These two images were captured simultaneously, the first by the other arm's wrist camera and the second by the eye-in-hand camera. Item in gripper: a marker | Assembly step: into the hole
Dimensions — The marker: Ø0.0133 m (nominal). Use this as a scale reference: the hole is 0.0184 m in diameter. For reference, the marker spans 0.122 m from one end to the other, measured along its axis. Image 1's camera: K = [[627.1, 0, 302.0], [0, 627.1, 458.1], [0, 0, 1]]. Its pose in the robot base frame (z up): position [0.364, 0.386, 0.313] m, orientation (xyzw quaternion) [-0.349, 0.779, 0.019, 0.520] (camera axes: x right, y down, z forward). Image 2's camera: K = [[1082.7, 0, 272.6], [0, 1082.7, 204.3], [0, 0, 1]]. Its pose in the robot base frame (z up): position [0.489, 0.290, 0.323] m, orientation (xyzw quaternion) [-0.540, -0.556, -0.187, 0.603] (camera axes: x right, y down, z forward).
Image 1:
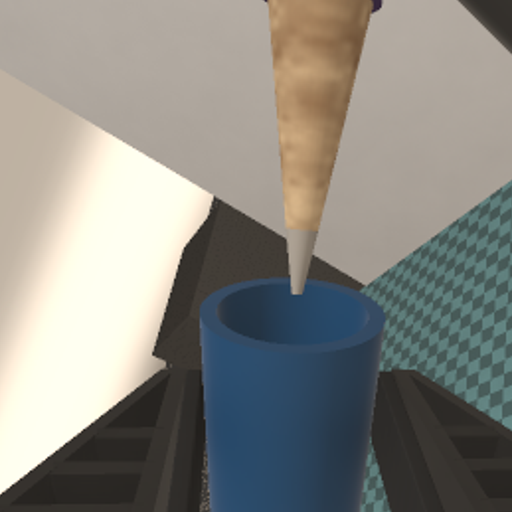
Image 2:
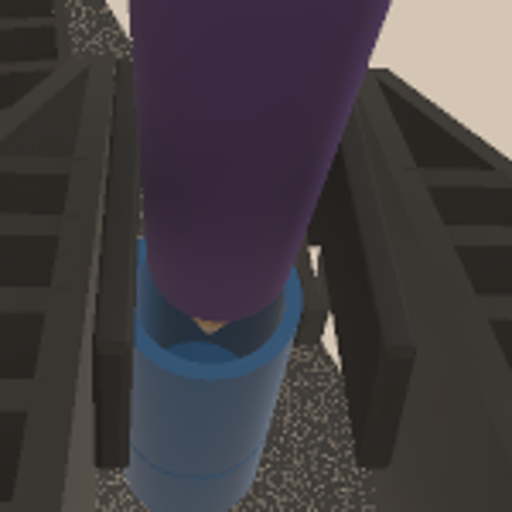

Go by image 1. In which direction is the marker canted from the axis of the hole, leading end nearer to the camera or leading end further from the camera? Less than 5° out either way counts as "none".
Nearer

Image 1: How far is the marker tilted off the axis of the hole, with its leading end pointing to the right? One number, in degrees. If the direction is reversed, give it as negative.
-2

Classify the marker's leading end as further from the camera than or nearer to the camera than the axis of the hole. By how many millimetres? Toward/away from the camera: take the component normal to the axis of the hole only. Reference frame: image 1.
Further, 4.8 mm

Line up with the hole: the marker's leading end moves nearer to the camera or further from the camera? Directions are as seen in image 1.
Nearer
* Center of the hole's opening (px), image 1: (292, 311)
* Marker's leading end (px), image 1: (296, 293)
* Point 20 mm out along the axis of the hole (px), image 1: (299, 125)
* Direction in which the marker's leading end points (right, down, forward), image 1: [-0.08, 0.92, 0.39]
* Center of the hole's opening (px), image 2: (209, 293)
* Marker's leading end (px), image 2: (209, 328)
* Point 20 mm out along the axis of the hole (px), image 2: (220, 203)
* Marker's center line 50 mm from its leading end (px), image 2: (231, 175)
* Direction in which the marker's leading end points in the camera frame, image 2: [-0.09, 0.33, 0.94]
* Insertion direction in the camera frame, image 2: [-0.11, 0.54, 0.83]
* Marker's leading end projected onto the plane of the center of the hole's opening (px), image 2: (209, 329)
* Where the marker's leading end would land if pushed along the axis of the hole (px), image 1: (296, 296)
